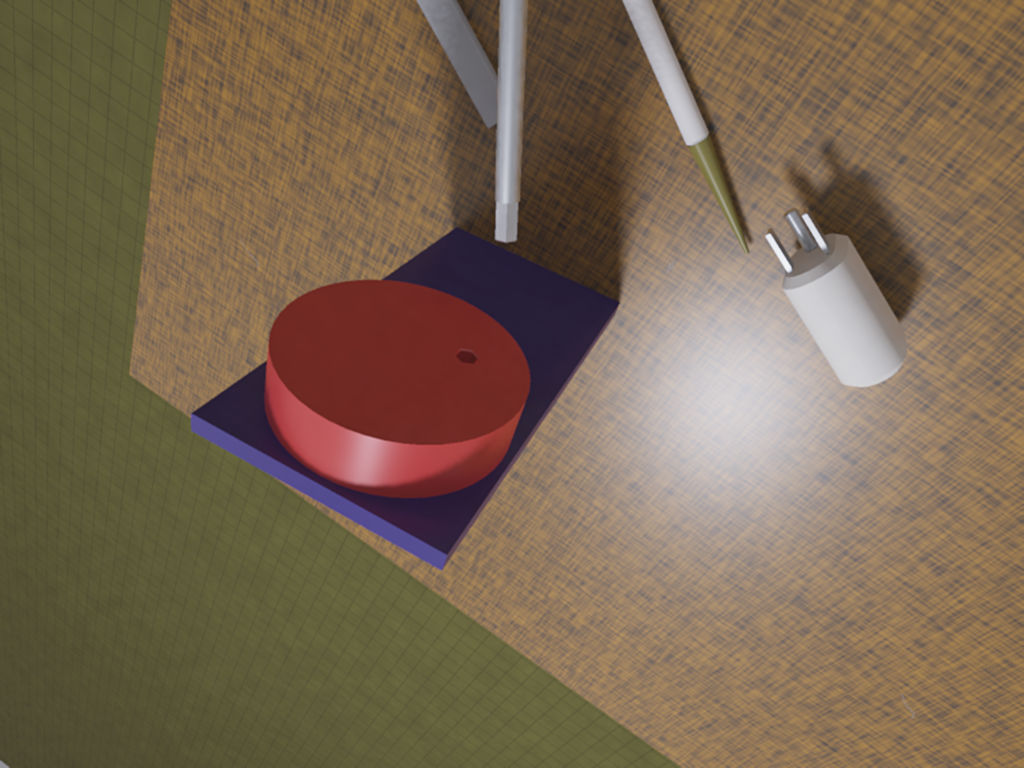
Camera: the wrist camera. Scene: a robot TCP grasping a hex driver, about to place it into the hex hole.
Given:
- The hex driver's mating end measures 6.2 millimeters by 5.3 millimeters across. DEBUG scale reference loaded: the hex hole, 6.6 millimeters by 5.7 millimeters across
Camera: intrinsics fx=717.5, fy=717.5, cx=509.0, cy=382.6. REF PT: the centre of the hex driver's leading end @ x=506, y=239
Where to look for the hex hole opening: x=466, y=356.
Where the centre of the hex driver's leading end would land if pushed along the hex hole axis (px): x=470, y=361
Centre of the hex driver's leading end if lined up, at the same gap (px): x=502, y=233
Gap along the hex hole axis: 40.5 mm
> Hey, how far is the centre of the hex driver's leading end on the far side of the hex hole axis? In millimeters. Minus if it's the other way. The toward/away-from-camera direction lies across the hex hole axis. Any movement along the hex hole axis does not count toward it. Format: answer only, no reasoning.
-2.2
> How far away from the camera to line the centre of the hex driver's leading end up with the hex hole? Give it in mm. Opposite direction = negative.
+2.2
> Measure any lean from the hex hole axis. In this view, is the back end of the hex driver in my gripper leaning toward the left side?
Yes
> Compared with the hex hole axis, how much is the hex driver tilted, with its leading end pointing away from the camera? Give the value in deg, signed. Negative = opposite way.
-7.9
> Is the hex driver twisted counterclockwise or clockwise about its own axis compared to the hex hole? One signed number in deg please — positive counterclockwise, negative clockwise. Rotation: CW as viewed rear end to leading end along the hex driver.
+21.4
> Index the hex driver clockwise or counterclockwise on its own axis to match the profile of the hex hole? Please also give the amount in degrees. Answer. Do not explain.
Clockwise, 21.4°
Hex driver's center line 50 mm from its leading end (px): x=513, y=20
